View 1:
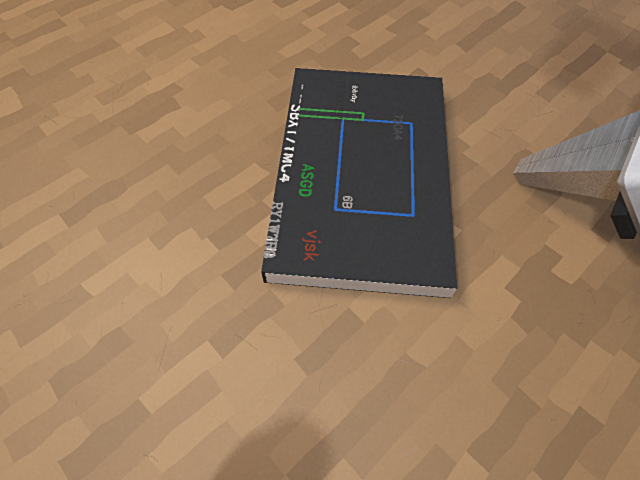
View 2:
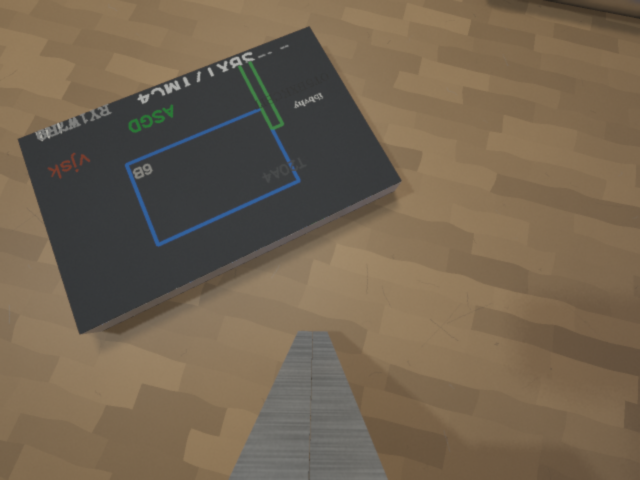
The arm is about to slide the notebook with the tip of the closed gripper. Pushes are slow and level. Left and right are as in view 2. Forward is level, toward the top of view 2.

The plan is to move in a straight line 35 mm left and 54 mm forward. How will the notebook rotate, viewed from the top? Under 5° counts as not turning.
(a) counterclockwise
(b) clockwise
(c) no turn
c

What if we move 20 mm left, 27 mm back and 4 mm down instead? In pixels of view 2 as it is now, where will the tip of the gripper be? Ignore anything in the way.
[264, 403]

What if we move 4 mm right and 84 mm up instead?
[340, 407]

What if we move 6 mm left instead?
[297, 336]
